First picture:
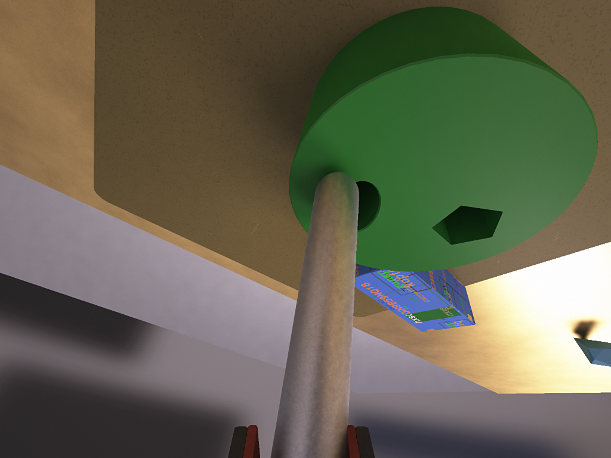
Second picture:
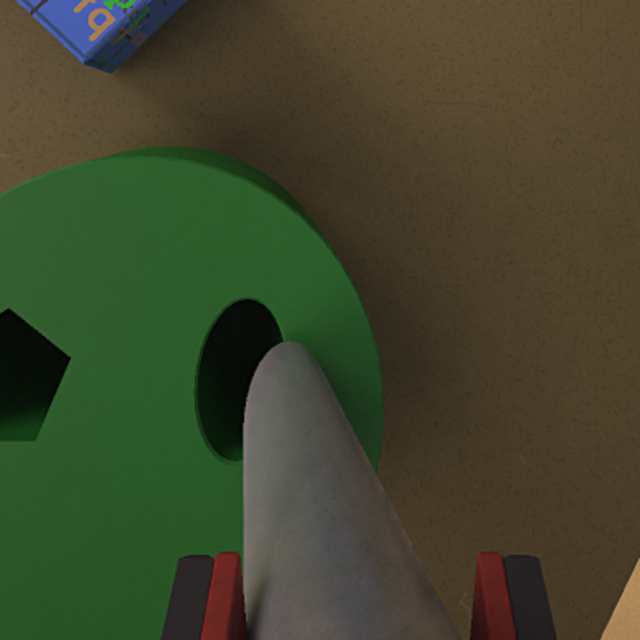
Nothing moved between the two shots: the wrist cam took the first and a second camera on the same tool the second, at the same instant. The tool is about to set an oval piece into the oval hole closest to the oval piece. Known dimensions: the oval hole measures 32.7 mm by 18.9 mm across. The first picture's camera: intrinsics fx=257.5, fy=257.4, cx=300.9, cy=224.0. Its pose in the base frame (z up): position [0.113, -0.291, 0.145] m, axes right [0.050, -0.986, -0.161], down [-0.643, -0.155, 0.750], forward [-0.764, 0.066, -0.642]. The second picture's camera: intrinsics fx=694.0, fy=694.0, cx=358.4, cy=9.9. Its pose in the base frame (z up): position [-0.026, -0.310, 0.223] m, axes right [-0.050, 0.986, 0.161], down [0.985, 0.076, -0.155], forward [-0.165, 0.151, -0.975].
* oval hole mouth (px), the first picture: (356, 209)
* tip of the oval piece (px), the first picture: (336, 199)
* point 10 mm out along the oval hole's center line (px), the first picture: (355, 226)
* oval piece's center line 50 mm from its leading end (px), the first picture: (323, 319)
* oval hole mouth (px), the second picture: (242, 379)
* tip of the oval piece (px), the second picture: (288, 425)
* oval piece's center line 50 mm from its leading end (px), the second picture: (309, 524)
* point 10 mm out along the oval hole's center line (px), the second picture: (242, 397)
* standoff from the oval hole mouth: 3 mm
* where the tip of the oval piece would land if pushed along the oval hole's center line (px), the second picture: (287, 418)
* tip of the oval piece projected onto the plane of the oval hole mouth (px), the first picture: (336, 193)
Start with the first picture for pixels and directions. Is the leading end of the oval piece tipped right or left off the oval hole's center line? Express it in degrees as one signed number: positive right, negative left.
+0.5
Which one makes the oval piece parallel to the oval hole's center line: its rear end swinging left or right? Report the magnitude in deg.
right, 0.5°
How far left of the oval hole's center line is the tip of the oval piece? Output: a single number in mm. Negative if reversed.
+9
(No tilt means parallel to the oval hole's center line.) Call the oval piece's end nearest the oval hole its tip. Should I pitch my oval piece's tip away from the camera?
Yes.
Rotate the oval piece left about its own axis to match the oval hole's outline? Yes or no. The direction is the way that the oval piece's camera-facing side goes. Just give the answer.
no
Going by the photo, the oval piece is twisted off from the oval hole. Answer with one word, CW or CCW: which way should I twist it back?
CW
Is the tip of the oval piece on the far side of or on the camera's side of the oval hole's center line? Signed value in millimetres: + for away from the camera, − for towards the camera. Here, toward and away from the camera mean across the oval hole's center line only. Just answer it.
-9
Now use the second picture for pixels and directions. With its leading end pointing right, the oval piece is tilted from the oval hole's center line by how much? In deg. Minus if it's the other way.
-0.6
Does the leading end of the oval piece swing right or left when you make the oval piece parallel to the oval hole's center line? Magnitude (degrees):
right, 0.6°
